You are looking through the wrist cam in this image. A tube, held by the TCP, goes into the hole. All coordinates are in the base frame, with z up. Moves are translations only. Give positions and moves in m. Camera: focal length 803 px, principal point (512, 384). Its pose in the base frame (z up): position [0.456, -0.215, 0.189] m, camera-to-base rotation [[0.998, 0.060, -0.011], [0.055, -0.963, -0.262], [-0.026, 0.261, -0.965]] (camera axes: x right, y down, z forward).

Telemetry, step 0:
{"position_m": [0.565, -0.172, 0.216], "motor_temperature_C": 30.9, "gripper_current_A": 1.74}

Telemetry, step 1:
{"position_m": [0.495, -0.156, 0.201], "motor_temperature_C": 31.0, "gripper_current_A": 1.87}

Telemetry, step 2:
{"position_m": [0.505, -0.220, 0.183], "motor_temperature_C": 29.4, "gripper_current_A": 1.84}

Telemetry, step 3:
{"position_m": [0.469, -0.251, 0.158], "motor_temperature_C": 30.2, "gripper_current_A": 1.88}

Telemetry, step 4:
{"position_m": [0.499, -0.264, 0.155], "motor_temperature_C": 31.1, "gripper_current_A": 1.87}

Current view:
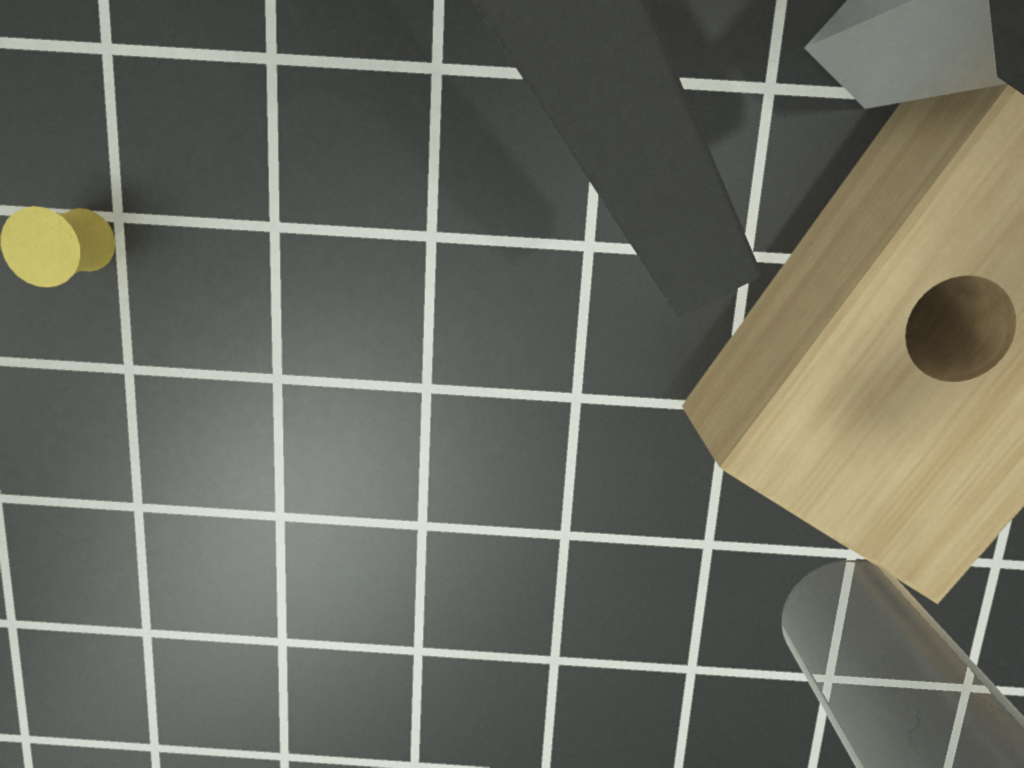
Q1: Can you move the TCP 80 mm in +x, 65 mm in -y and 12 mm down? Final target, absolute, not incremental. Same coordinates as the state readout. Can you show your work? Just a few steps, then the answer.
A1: Now at [0.499, -0.264, 0.155]
Move by [0.080, -0.065, -0.012]
x: 0.499 + 0.080 = 0.579
y: -0.264 - 0.065 = -0.329
z: 0.155 - 0.012 = 0.143
So: [0.579, -0.329, 0.143]
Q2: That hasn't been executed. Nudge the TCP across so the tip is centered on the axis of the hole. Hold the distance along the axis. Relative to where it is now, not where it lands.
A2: [0.028, 0.031, 0.000]
